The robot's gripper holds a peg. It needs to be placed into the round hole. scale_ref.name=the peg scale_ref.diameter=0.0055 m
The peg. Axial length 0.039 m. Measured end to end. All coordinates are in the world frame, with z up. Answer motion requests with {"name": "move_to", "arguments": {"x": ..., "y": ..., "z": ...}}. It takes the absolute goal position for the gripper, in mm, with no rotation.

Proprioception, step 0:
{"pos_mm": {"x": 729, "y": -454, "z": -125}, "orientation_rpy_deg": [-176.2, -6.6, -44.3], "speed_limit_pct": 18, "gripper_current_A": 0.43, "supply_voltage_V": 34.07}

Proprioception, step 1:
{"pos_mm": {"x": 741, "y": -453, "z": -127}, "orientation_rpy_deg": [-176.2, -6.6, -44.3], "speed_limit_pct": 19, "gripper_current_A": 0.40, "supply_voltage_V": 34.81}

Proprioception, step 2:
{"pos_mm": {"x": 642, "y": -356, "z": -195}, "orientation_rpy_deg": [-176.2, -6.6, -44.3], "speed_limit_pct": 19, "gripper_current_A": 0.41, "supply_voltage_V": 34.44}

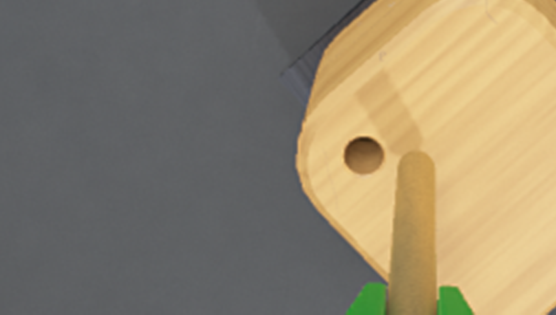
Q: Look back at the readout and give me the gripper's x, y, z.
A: {"x": 642, "y": -356, "z": -195}
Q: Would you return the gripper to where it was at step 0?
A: {"name": "move_to", "arguments": {"x": 729, "y": -454, "z": -125}}
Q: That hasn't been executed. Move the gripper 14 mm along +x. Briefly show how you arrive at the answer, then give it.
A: Now at {"x": 642, "y": -356, "z": -195}
Move by {"x": 14, "y": 0, "z": 0}
x: 642 + 14 = 656
y: -356 + 0 = -356
z: -195 + 0 = -195
So: {"name": "move_to", "arguments": {"x": 656, "y": -356, "z": -195}}
